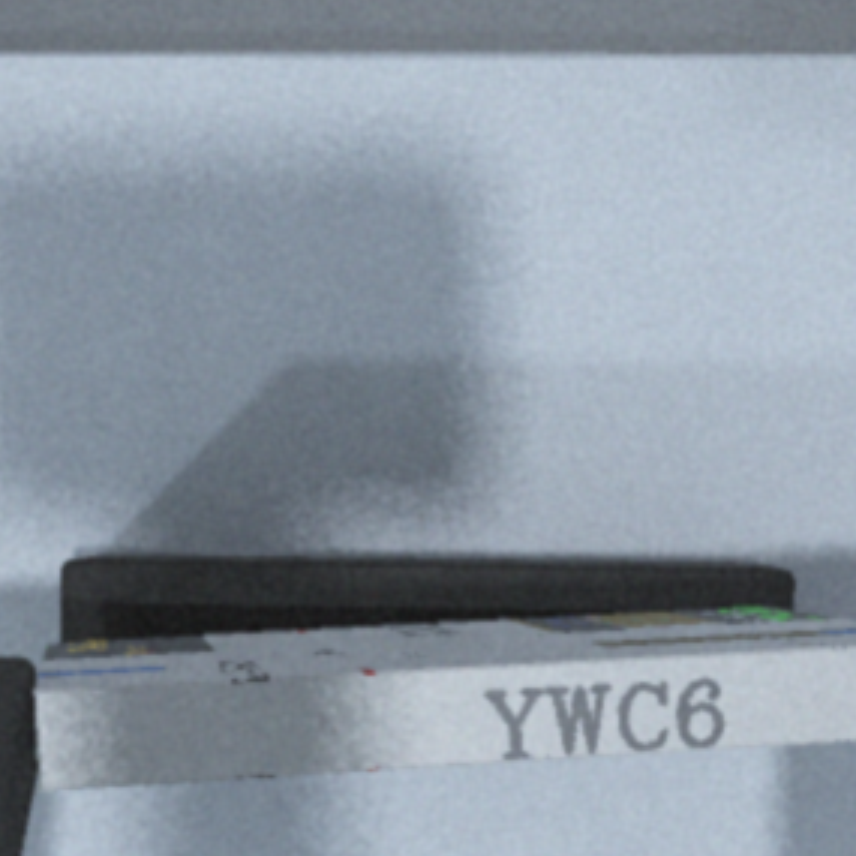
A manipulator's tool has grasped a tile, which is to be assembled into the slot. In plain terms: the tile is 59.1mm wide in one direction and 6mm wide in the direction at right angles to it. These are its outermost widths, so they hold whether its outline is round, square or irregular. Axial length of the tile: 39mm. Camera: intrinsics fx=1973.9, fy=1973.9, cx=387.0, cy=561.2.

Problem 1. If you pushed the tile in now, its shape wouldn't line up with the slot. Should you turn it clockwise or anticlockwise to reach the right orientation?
Turn it clockwise.
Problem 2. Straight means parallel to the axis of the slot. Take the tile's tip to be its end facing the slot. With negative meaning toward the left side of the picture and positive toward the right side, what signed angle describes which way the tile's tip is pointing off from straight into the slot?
-11.4°
